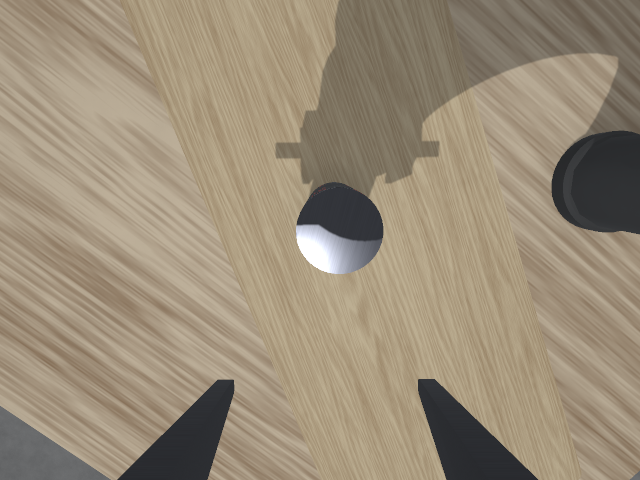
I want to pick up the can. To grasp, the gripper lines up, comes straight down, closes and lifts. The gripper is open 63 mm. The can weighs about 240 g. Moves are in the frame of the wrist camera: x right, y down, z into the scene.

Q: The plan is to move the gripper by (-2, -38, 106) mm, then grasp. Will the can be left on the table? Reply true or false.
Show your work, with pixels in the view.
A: Open fingertips: (269, 258) and (370, 257)
Their height above the table: 130 mm
Way in: a finger hits the can at (374, 255).
Answer: true

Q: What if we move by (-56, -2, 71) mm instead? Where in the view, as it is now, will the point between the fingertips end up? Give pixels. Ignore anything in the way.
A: (217, 329)

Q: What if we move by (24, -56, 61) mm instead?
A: (370, 227)

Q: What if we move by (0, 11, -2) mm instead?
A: (325, 418)

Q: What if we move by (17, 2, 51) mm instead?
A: (359, 348)

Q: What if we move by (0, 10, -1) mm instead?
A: (325, 415)

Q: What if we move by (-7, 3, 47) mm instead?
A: (309, 351)

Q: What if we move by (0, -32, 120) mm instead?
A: (323, 266)

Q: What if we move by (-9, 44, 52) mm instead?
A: (305, 435)
